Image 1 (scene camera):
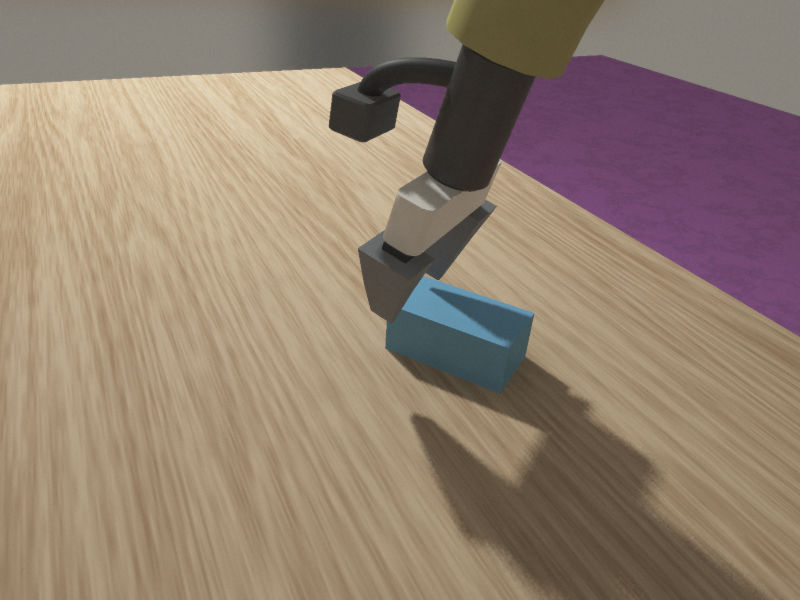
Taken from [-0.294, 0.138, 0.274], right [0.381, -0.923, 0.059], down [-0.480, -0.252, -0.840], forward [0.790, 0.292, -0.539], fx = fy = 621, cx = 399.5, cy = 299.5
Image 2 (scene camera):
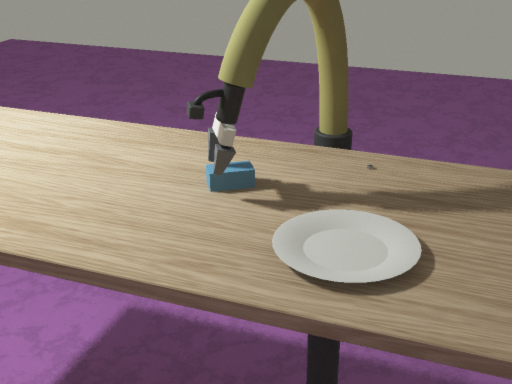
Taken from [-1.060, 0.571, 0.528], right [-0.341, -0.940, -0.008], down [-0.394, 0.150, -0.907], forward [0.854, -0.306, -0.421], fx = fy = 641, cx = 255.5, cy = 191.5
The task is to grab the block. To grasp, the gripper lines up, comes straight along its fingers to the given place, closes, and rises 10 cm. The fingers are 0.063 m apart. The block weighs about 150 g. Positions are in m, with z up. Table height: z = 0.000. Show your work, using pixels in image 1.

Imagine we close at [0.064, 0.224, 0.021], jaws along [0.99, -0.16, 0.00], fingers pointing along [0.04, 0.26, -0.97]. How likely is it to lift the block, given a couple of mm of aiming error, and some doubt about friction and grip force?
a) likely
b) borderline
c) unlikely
Open fingertips: [437, 347] and [477, 306]
Their height above the table: 0.021 m
Way in: clear.
The fingers overlap it by 0.020 m from their tips.
Width at the pads: 0.049 m
Once gripped, the pads press on it head-on.
Weight: about 150 g
Center of mass: [458, 330]
The pads can hold that.
Answer: a
